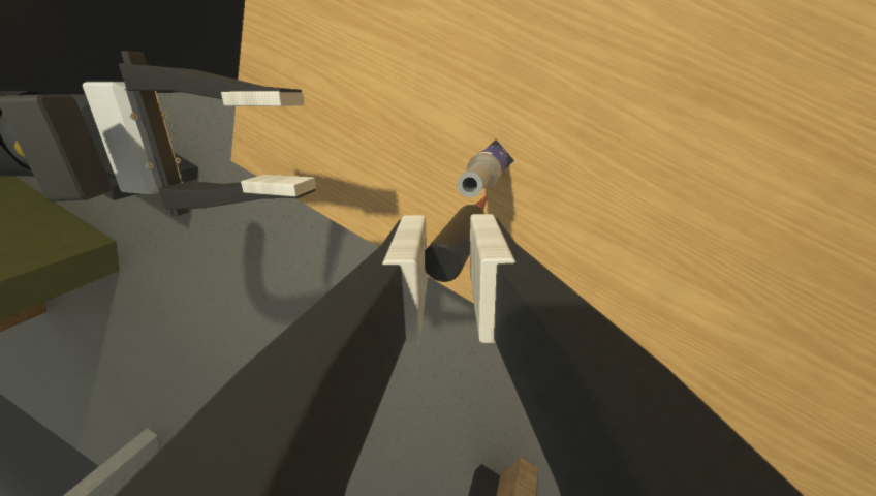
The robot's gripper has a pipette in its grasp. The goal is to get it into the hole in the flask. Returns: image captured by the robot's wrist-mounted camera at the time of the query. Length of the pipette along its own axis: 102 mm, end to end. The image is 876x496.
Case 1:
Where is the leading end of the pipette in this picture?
(486,196)
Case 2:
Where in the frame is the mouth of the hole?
(469,184)
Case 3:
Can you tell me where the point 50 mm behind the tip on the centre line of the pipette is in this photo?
(470,220)
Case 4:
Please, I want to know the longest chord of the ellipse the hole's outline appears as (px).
16 px
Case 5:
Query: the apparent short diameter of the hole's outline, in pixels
15 px
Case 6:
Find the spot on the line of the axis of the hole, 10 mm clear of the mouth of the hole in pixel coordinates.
(466,187)
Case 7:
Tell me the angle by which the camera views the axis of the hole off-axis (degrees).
15°
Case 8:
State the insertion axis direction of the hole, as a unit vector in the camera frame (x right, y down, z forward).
[0.26, -0.35, 0.90]
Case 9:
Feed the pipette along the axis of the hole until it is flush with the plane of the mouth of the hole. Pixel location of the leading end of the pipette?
(488,193)
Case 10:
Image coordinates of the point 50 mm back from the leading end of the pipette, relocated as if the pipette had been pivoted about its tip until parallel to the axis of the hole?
(470,220)
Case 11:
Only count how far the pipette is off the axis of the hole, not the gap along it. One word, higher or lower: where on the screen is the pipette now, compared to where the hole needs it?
lower
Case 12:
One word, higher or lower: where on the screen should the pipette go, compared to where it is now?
higher
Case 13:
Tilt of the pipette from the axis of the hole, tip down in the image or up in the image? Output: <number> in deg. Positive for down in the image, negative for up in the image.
0
